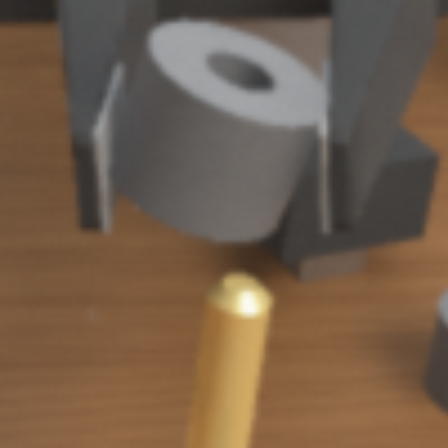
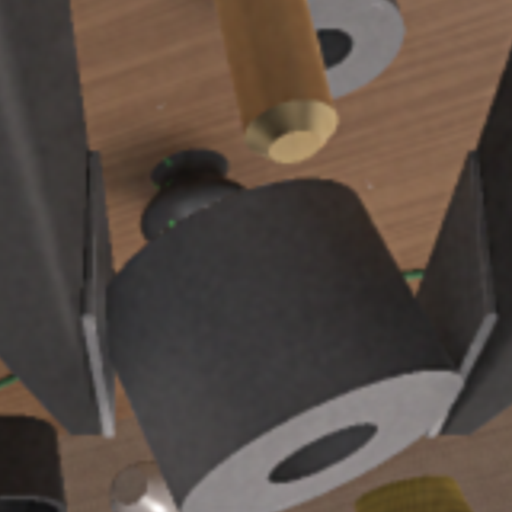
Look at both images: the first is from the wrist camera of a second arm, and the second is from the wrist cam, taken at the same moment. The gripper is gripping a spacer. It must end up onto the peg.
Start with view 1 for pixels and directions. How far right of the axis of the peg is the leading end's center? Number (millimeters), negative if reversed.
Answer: -8.8
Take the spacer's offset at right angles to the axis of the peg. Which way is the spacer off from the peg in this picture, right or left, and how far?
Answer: Left, 8.8 mm
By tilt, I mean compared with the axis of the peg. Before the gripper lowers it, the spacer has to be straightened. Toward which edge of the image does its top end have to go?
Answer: Left
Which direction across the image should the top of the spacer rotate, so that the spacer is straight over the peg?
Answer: Left
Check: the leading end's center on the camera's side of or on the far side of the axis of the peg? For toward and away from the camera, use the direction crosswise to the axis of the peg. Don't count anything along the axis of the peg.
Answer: far side
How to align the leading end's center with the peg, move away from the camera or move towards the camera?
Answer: towards
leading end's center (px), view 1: [191, 186]
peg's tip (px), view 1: [240, 284]
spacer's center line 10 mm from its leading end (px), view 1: [216, 127]
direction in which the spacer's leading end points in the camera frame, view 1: [-0.35, 0.81, 0.47]
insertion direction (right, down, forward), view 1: [-0.11, 0.88, 0.46]
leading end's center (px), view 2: [229, 269]
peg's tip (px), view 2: [295, 147]
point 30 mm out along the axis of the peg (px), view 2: [363, 435]
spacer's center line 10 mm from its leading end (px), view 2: [277, 363]
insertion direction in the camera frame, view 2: [-0.17, -0.91, 0.37]
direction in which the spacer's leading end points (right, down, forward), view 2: [-0.40, -0.86, 0.33]
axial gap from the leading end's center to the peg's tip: 13.3 mm
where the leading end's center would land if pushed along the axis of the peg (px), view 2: [204, 146]
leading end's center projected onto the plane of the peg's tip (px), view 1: [180, 267]
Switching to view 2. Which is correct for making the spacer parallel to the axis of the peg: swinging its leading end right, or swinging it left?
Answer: right
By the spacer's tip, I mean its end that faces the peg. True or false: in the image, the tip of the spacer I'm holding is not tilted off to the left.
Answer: False
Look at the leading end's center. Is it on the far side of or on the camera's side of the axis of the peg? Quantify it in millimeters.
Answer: 3.7 mm to the camera's side
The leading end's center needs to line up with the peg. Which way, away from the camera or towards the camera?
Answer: away
